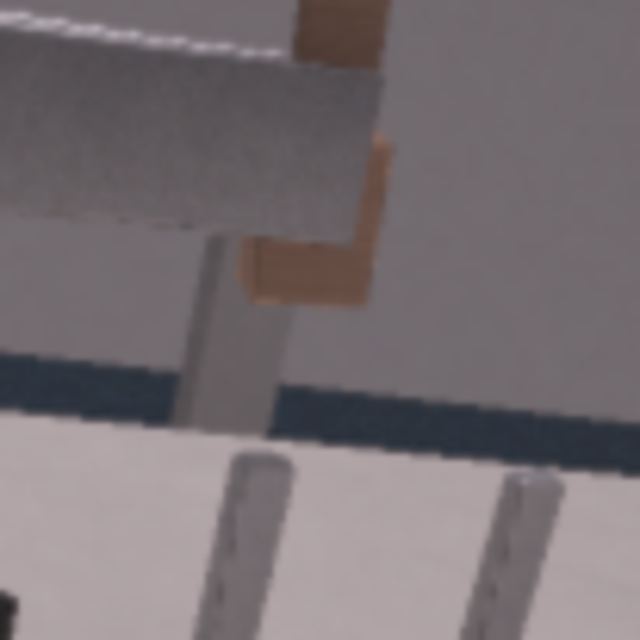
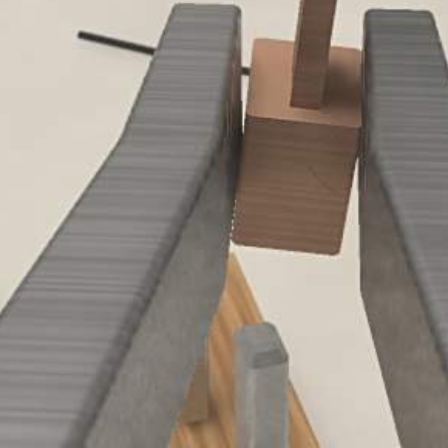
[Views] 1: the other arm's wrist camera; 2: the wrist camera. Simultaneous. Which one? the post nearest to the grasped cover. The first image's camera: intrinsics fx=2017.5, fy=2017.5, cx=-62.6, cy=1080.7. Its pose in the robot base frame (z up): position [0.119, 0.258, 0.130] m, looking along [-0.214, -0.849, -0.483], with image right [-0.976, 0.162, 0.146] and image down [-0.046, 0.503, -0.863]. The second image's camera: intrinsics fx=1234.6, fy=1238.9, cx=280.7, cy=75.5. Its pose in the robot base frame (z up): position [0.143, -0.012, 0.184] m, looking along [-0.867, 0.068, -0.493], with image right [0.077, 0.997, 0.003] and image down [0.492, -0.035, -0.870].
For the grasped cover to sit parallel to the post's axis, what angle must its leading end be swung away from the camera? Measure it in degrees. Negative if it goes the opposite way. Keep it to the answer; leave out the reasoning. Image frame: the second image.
-6

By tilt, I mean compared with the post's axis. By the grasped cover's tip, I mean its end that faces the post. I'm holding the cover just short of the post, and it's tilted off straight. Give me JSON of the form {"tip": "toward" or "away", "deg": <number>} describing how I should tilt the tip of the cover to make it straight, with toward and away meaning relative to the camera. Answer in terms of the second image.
{"tip": "toward", "deg": 6}

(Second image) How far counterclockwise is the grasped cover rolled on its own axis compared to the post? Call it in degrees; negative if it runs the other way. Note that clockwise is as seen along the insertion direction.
-19

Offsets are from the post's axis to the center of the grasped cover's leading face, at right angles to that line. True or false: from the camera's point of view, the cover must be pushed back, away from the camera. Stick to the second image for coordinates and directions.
True

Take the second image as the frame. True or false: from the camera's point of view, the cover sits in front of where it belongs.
True

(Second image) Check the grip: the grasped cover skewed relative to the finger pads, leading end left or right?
left

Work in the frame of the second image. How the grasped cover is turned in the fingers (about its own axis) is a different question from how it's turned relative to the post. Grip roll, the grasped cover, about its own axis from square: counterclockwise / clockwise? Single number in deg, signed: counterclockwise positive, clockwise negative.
0

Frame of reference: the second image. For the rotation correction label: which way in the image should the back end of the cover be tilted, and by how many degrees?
Left, 6°
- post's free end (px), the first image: (265, 454)
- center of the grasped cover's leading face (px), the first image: (300, 293)
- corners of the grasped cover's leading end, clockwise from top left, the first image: (234, 277), (347, 283), (368, 309), (250, 304)
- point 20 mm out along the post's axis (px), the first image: (300, 296)
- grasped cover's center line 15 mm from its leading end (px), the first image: (319, 166)
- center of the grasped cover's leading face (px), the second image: (287, 208)
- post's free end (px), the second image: (260, 337)
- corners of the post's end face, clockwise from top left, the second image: (242, 325), (266, 321), (279, 349), (254, 354)
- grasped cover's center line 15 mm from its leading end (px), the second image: (302, 107)
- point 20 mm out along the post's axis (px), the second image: (260, 208)
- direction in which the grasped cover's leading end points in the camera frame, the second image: [-0.11, 0.81, 0.58]
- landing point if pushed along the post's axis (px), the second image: (286, 343)
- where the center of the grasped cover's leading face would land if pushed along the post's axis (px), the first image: (263, 458)
